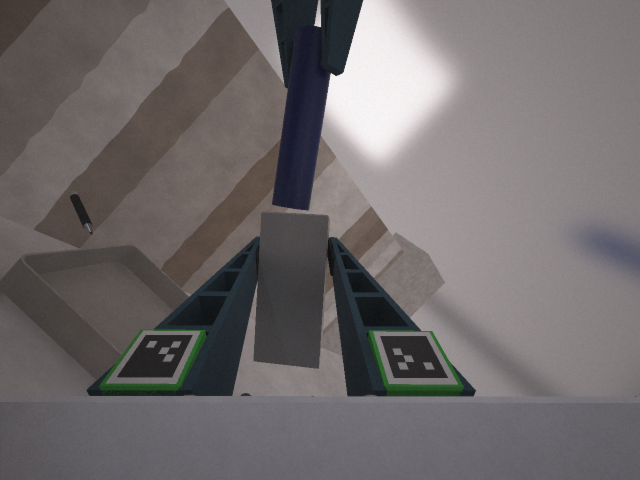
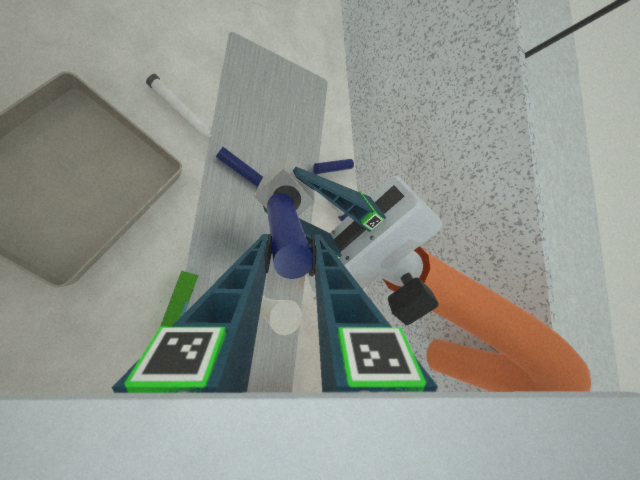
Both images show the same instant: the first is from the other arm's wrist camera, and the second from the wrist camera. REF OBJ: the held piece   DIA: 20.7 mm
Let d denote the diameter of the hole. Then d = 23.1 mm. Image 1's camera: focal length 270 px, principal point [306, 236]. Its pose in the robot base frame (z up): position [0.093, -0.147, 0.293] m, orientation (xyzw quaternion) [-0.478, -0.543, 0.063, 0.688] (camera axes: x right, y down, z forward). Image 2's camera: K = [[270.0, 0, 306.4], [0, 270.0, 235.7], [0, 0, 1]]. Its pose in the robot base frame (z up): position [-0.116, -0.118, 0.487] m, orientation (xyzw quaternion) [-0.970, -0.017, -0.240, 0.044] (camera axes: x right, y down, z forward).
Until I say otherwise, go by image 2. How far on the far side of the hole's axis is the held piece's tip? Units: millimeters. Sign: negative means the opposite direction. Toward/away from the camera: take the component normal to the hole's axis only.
4.8
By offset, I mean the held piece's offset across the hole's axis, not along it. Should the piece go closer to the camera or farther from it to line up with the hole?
Closer
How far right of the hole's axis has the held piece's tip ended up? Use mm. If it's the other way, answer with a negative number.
-4.2
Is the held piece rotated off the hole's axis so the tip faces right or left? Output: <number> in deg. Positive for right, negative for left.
-8
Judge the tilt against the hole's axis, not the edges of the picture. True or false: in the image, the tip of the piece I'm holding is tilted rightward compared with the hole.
False
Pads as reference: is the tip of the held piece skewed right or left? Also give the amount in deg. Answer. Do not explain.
left, 9°
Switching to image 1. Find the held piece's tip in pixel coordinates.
[290, 207]
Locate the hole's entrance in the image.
[301, 214]
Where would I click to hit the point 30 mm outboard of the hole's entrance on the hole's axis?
[304, 159]
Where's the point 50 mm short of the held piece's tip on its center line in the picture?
[304, 112]
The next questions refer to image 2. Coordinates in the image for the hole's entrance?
[286, 199]
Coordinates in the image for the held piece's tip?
[280, 205]
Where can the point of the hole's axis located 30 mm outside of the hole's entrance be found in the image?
[284, 213]
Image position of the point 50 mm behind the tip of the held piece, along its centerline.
[286, 232]
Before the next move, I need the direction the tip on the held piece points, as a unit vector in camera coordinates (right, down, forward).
[-0.17, -0.44, 0.88]
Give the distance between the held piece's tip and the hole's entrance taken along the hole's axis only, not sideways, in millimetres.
3.8 mm
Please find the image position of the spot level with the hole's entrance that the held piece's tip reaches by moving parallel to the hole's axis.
[280, 204]
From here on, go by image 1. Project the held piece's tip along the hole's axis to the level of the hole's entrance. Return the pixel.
[290, 214]
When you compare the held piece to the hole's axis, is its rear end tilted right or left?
right
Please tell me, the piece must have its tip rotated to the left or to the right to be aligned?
To the right.
